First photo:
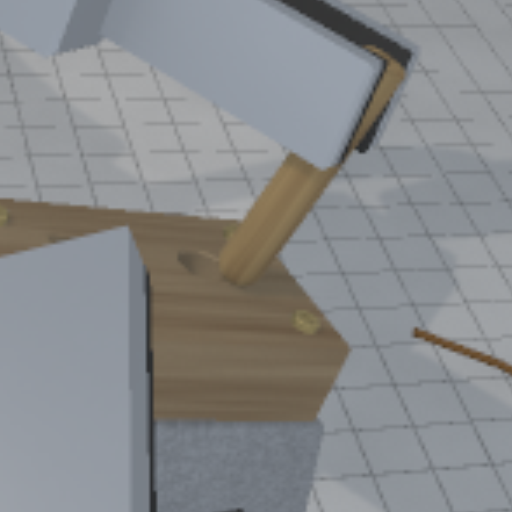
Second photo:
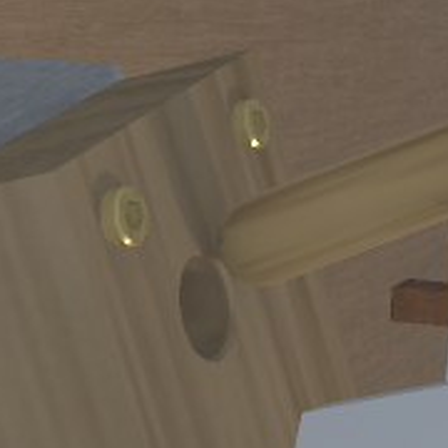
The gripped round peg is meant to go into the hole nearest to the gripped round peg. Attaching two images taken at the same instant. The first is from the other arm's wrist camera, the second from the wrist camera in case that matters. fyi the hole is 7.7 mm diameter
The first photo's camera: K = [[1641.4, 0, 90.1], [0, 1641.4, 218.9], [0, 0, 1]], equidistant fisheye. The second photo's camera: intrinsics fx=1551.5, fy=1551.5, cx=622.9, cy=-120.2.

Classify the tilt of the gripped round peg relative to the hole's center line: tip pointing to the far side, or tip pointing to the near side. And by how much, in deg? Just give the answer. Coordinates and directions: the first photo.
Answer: Far side, 1.2°
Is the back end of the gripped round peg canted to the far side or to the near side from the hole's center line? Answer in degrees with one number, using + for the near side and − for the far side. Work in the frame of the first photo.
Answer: 1.2
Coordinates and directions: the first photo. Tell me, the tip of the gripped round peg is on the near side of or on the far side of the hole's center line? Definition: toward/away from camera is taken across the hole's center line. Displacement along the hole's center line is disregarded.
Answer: Near side
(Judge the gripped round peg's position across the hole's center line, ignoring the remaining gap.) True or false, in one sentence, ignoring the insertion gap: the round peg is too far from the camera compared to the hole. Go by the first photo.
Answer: False, it is not too far from the camera.
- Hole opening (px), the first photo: (204, 265)
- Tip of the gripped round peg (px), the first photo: (230, 279)
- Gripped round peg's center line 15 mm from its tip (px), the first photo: (284, 203)
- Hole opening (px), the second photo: (209, 305)
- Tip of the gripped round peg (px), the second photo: (224, 255)
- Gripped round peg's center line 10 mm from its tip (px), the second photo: (339, 211)
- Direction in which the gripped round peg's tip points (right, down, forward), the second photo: [-0.93, 0.37, 0.09]
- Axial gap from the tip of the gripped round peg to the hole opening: 0.3 mm
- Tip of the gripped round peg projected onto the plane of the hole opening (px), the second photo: (221, 255)
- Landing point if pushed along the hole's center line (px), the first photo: (229, 281)
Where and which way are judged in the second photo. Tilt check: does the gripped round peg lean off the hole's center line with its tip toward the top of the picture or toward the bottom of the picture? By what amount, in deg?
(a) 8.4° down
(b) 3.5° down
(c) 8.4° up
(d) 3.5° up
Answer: a
